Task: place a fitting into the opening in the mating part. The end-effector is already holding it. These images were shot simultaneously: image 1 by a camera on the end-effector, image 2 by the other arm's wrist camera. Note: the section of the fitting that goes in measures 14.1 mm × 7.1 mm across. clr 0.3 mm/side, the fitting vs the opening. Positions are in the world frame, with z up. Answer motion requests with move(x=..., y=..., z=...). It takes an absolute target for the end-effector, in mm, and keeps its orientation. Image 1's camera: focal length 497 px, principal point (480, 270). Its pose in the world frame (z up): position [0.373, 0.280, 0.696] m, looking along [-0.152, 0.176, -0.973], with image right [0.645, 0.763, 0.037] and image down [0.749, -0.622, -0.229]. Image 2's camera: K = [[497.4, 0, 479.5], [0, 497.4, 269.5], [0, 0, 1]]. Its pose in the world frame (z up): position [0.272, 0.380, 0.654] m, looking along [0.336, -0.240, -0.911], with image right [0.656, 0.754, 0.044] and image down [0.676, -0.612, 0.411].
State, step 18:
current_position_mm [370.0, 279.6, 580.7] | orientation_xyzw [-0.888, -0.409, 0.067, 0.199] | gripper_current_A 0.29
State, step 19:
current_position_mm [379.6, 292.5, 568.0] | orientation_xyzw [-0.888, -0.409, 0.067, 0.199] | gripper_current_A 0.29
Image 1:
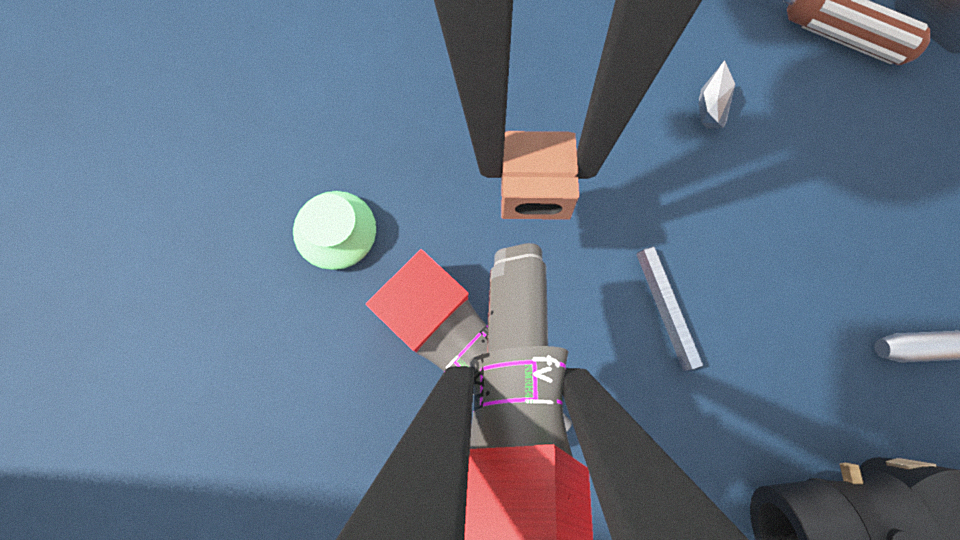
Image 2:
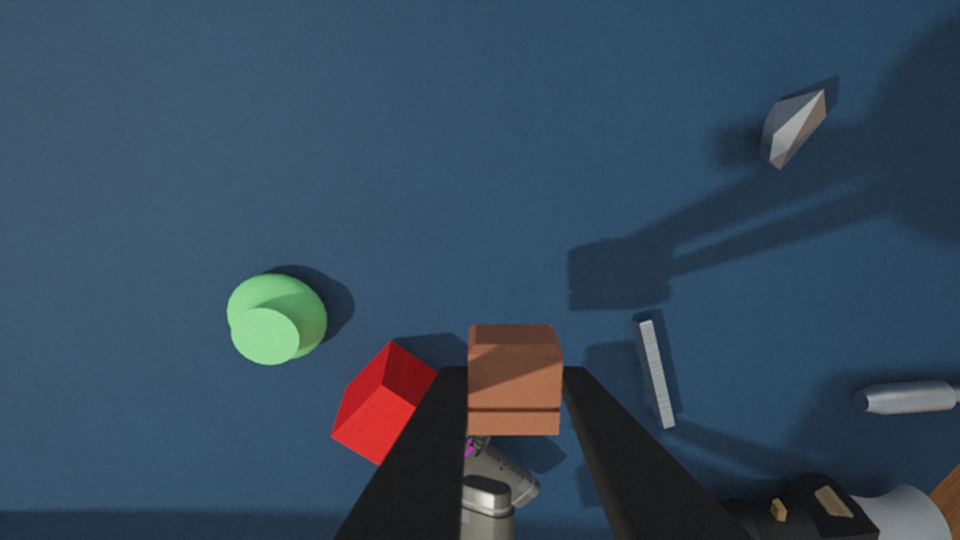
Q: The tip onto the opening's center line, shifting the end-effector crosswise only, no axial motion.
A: move(x=384.6, y=297.4, z=563.2)
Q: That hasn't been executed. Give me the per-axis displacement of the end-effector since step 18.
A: [9.6, 12.9, -12.7]
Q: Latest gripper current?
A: 0.29 A
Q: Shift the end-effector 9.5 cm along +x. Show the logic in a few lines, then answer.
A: Now at [379.6, 292.5, 568.0]
Move by [95.0, 0.0, 0.0]
x: 379.6 + 95.0 = 474.6
y: 292.5 + 0.0 = 292.5
z: 568.0 + 0.0 = 568.0
Answer: move(x=474.6, y=292.5, z=568.0)
